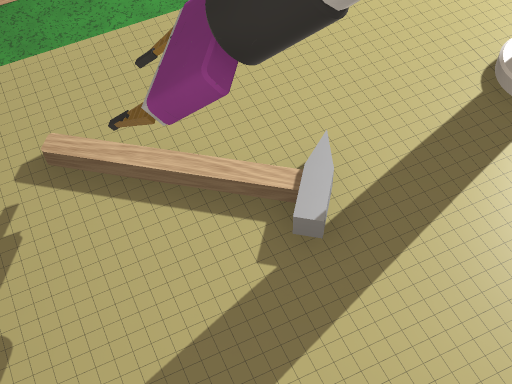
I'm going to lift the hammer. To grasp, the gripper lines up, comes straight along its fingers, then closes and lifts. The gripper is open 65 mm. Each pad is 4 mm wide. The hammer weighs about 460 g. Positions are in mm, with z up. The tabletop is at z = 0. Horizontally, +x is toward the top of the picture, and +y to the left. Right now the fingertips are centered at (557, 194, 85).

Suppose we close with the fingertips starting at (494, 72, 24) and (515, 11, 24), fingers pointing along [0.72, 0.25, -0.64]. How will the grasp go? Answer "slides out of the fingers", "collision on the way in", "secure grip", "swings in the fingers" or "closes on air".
slides out of the fingers
